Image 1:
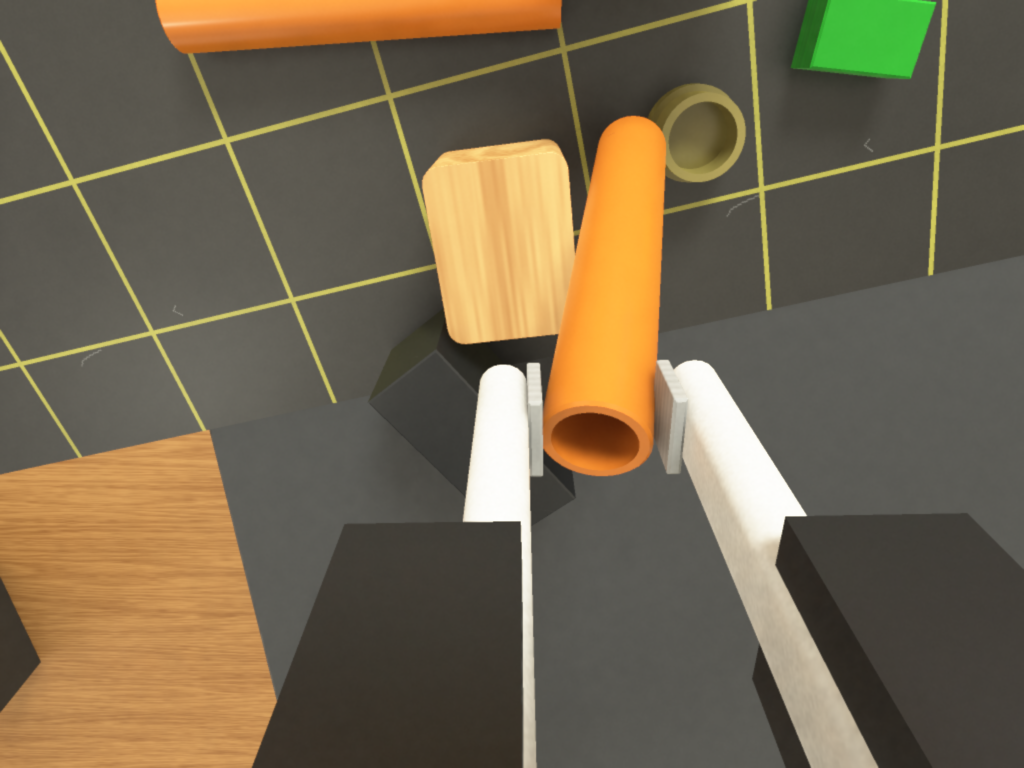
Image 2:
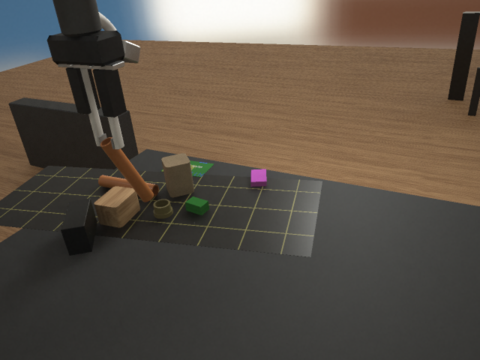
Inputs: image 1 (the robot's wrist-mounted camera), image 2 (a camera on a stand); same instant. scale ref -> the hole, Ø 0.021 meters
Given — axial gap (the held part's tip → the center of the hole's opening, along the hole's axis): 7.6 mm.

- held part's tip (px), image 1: [631, 149]
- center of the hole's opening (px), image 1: [702, 138]
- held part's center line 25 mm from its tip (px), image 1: [626, 190]
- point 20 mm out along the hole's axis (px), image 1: [721, 146]
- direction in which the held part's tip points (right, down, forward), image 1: [0.19, -0.70, 0.69]
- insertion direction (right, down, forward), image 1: [0.01, -0.45, 0.89]
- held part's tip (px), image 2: [148, 197]
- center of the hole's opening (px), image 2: [161, 203]
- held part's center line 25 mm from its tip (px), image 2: [139, 186]
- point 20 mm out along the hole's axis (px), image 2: [159, 192]
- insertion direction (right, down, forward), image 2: [0.07, 0.87, 0.48]
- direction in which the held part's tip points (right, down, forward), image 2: [0.37, 0.70, 0.61]
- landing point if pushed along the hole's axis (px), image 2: [149, 201]
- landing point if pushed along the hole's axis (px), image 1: [627, 146]
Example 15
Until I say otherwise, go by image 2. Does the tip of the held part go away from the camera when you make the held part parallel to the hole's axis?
no
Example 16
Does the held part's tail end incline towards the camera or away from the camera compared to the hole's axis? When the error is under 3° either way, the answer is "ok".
towards
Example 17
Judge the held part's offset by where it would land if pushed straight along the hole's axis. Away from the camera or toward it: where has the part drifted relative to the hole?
Away from it
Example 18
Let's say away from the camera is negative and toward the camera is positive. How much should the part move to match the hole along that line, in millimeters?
+14 mm
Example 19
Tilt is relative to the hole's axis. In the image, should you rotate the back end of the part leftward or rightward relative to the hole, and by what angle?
Rightward, 20°
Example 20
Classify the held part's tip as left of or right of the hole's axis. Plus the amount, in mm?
18 mm left
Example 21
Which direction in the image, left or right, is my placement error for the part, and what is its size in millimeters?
Left, 18 mm
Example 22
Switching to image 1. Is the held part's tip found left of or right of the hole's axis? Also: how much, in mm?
23 mm left
